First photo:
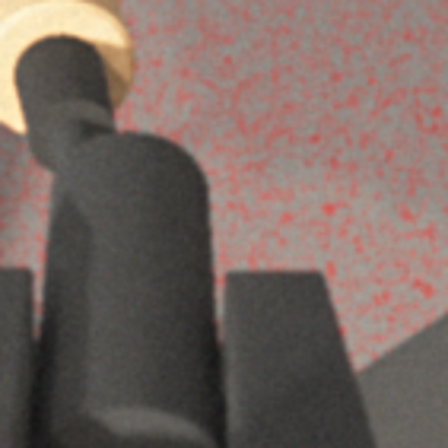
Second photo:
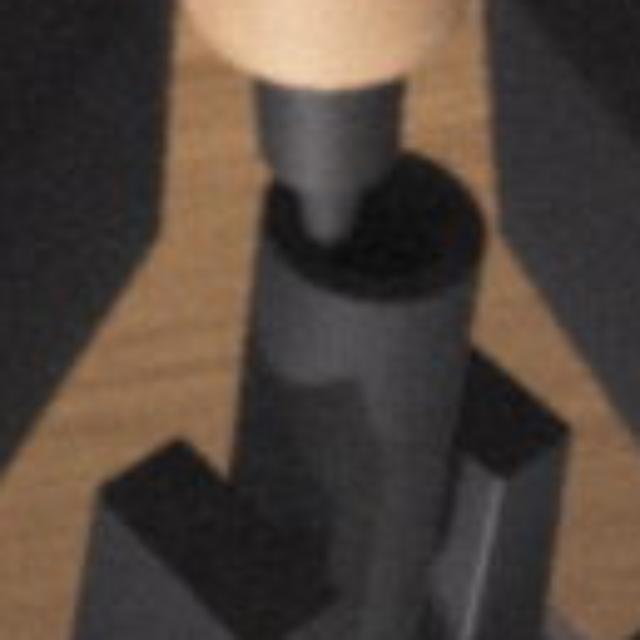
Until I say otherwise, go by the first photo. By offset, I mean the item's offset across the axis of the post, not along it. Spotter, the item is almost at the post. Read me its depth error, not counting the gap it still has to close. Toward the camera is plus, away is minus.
-0.8 mm
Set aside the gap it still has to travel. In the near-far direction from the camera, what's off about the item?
It's too far from the camera.
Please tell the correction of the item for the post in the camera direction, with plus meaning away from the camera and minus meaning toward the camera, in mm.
-0.8 mm
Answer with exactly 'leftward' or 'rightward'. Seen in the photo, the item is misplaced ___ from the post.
rightward
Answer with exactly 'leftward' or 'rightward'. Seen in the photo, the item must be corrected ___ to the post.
leftward
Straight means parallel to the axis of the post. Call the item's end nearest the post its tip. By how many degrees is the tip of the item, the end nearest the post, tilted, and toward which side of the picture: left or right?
9° to the right
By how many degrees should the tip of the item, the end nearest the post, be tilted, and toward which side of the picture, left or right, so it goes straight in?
9° to the left
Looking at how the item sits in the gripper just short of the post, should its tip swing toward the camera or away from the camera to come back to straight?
Its tip should swing 2° toward the camera.
